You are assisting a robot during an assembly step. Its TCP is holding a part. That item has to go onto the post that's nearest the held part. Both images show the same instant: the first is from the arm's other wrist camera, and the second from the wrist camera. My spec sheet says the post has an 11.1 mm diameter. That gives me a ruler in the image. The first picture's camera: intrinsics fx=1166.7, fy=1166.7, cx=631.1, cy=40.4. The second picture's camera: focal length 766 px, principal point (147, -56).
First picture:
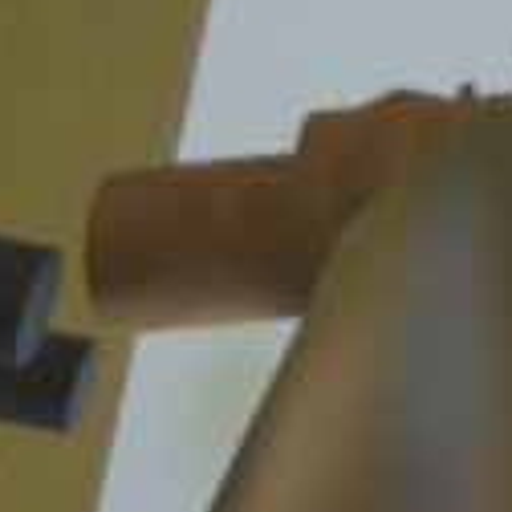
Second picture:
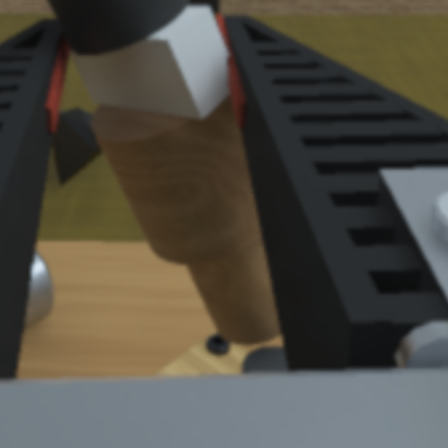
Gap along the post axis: 3.8 mm
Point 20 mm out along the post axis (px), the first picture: (255, 349)
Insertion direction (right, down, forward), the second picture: [0.02, 0.98, 0.21]
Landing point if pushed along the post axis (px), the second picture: (259, 325)
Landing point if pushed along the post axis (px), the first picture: (81, 243)
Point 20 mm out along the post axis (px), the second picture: (277, 261)

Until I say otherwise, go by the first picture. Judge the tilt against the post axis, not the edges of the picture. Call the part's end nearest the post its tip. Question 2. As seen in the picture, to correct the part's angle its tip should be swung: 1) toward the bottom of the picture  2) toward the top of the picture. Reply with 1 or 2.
2

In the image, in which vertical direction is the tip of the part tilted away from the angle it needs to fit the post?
Down
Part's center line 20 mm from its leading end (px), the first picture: (314, 232)
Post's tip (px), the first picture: (40, 306)

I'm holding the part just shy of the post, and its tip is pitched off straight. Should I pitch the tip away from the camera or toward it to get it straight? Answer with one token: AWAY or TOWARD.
TOWARD
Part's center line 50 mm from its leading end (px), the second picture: (149, 64)
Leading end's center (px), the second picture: (259, 306)

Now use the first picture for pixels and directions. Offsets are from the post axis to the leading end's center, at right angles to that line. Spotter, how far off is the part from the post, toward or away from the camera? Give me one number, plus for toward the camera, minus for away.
-8.2 mm

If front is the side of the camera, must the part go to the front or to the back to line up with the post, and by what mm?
To the front, 8.2 mm.
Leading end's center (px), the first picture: (119, 251)
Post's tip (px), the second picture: (275, 370)

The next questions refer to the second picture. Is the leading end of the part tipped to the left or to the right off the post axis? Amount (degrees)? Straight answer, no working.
Right, 21°

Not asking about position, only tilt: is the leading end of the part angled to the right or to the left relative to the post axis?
Right
